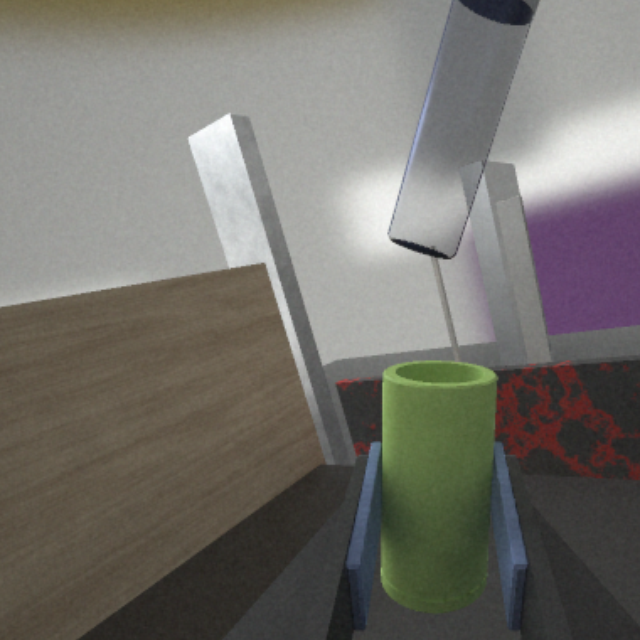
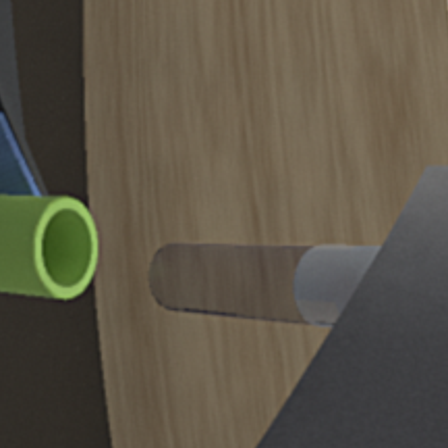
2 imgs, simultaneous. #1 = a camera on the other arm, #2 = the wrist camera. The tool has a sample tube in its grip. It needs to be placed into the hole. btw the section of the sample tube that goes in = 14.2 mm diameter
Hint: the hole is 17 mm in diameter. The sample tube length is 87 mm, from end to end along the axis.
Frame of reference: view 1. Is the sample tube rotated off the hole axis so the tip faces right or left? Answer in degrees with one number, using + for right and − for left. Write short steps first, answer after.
Tip at (420, 248)
30 mm back along its center line: (469, 87)
If it were straight, that would be at (424, 86)
The difference has a component of 44.6 px right
At about 5.45 px/mm, that's 44.6 / 5.45 = 8.2 mm
Its rear end leans asin(8.2 / 30) = 16° that way, so its tip points left
Answer: -16
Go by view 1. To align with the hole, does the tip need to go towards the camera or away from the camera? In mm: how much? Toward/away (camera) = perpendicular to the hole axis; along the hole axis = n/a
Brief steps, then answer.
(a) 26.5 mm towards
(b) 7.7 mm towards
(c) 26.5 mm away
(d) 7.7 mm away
View 1: tip at (420, 248), hole at (440, 372)
View 2: tip at (173, 276), hole at (67, 248)
Let g be the gap along the axis, d the offset away from view 1's camera, and s the offset to the right in view 1
s ≈ -4.4 mm
In view 1 it looks 24.3 mm out along the axis: 0.97 g + 0.23 d + 0.01 s = 24.3
In view 2 it looks 4.7 mm across the axis (down is positive): 0.88 d + 0.48 s = 4.7
Solving: g = 23.3 mm, d = 7.7 mm
Answer: b
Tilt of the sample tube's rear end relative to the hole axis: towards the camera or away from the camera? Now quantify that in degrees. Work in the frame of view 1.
towards, 9°
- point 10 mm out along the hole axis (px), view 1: (441, 319)
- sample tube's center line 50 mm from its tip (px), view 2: (352, 287)
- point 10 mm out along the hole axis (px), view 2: (102, 250)
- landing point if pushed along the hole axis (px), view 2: (88, 270)
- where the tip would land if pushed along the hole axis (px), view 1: (418, 362)
